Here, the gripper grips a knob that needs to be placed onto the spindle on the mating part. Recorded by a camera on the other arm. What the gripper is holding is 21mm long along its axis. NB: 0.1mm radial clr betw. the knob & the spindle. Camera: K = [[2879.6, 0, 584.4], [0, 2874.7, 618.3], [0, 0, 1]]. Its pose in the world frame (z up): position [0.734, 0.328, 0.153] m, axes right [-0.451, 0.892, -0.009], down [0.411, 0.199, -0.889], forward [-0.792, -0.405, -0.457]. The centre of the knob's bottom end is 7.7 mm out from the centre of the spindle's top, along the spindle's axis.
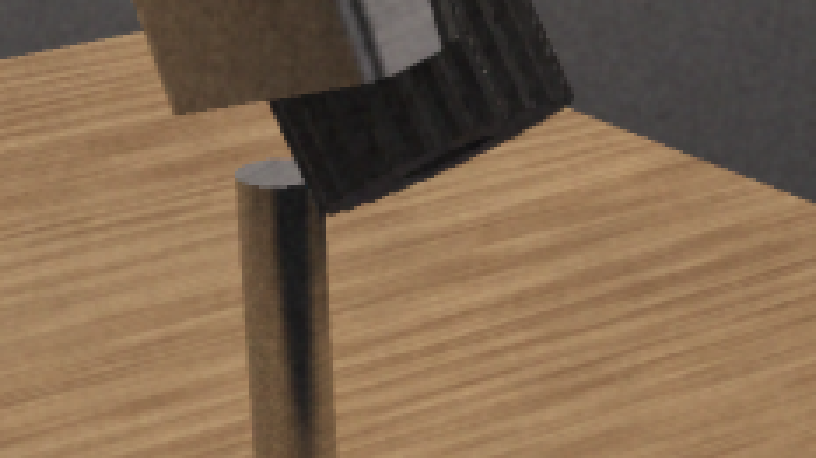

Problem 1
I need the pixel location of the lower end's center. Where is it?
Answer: (447, 157)

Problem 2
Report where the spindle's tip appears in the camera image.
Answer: (278, 172)

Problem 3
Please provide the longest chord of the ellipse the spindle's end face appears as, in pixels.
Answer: 88 px

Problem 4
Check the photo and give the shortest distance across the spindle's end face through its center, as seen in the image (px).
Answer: 28 px

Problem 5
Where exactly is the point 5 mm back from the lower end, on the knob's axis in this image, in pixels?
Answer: (418, 95)

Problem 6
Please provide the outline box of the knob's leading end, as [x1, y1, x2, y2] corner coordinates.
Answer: [329, 101, 565, 212]

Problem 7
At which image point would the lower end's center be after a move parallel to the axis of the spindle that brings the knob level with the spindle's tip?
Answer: (450, 256)

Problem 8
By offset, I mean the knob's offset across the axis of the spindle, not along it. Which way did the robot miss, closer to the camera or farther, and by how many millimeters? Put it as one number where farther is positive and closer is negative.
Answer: -21.3 mm

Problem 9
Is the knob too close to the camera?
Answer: Yes.

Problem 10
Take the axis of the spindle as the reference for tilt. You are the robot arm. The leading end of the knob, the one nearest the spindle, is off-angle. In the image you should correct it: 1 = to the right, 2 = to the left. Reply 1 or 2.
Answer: 2

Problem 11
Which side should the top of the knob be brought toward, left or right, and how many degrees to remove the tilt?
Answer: Right, 22°

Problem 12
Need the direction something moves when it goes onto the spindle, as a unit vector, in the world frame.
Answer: [0.00, 0.00, -1.00]

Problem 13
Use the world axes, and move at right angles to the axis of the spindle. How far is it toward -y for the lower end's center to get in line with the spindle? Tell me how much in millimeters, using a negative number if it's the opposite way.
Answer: 22.3

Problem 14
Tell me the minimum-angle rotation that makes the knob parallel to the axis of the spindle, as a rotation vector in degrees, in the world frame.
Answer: [-32, 8, 0]

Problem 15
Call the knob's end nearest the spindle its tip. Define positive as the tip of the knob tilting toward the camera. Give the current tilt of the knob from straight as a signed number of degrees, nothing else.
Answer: 24

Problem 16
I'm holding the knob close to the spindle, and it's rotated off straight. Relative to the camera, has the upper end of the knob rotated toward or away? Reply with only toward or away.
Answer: away

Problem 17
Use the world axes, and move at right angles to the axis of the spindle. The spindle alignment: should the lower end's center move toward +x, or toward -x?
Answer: -x

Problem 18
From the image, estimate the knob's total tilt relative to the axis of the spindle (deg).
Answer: 33°
